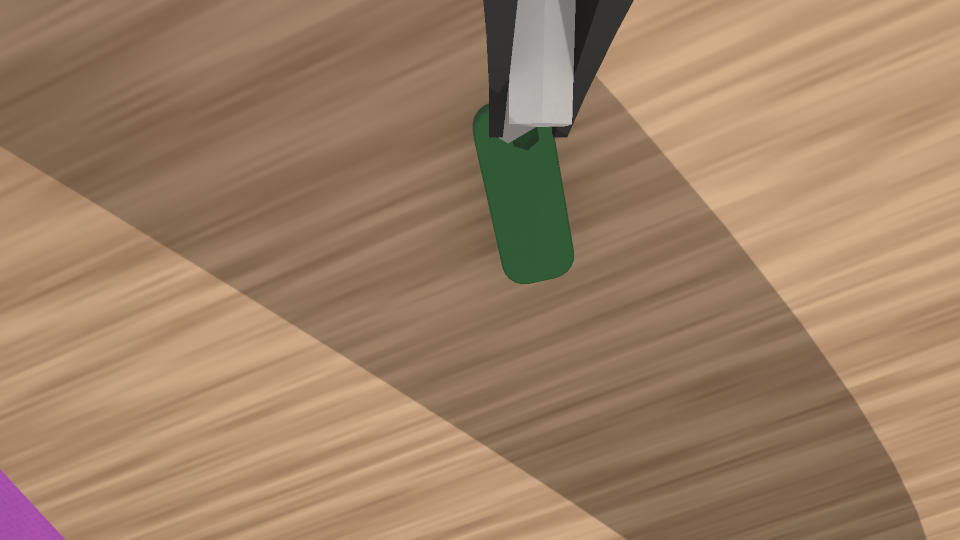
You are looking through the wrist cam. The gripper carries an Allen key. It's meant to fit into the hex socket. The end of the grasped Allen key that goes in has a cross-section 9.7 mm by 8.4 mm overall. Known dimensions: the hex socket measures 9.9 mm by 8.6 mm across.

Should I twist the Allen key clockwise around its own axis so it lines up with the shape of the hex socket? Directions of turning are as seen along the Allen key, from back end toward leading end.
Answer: no
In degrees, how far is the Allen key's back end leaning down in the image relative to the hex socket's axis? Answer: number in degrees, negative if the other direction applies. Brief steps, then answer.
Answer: Leading end at (508,125)
50 mm back along its center line: (521,109)
If it were straight, that would be at (527,162)
The difference has a component of 51.7 px up in the image
At about 5.22 px/mm, that's 51.7 / 5.22 = 9.9 mm
Its back end leans asin(9.9 / 50) = 11° that way, so its leading end points down in the image
Answer: -11
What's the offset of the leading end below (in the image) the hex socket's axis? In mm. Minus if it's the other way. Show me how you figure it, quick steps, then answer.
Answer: Leading end at (508,125), hex socket at (525,135)
Gap along the axis ≈ 28.7 mm
Pushed straight in, it lands at (501,112)
Its miss has a component of 23.2 px up in the image
Scale that way ≈ 3.17 px/mm
Offset = 23.2 / 3.17 = 7.3 mm
Answer: -7.3
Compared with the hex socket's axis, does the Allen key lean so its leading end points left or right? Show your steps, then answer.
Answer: Leading end at (508,125)
50 mm back along its center line: (521,109)
If it were straight, that would be at (527,162)
The difference has a component of 7.5 px left
At about 5.13 px/mm, that's 7.5 / 5.13 = 1.5 mm
Its back end leans asin(1.5 / 50) = 2° that way, so its leading end points right
Answer: right
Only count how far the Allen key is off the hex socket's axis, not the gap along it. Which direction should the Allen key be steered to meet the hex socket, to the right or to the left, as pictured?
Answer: It should be steered to the right.
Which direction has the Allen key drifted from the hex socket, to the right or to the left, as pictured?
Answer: It has drifted to the left.
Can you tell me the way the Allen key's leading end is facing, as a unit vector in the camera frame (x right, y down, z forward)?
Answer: [0.00, -0.19, 0.98]
